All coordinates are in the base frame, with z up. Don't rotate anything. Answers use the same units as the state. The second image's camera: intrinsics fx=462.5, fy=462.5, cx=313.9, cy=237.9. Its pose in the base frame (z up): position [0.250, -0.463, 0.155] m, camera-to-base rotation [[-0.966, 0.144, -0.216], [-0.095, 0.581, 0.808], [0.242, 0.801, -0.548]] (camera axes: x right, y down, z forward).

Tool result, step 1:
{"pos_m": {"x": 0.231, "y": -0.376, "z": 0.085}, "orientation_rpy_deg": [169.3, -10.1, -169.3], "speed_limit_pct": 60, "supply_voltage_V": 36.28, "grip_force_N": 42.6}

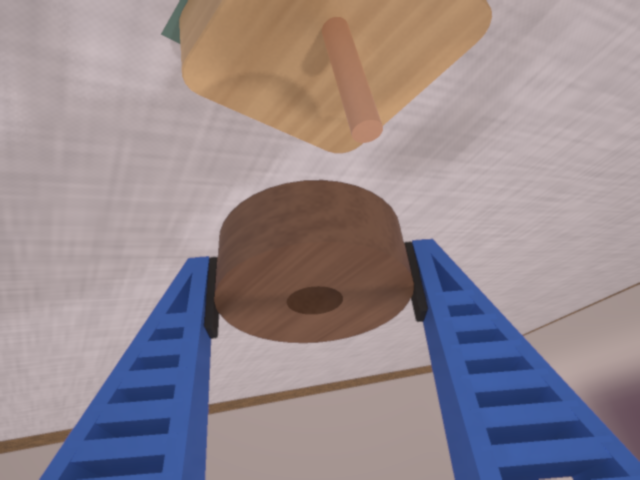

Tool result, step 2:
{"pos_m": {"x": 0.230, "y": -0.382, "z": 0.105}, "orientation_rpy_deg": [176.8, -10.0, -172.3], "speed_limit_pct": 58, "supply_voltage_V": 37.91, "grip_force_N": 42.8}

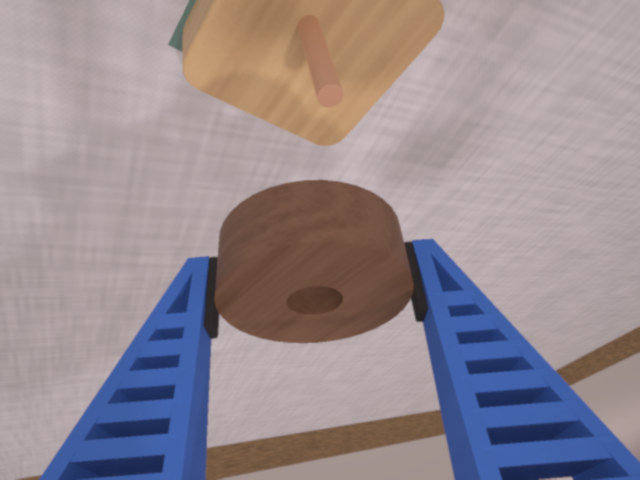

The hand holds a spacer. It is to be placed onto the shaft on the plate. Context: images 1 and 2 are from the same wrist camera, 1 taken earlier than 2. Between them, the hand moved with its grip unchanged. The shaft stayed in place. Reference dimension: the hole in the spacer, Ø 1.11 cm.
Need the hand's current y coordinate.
-0.382 m
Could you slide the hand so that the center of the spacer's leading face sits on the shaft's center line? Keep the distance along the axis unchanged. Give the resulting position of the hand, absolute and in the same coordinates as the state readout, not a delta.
{"x": 0.220, "y": -0.394, "z": 0.105}
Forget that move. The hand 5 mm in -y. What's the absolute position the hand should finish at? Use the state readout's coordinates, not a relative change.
{"x": 0.230, "y": -0.387, "z": 0.105}
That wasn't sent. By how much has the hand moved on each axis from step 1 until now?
{"x": -0.001, "y": -0.006, "z": 0.020}
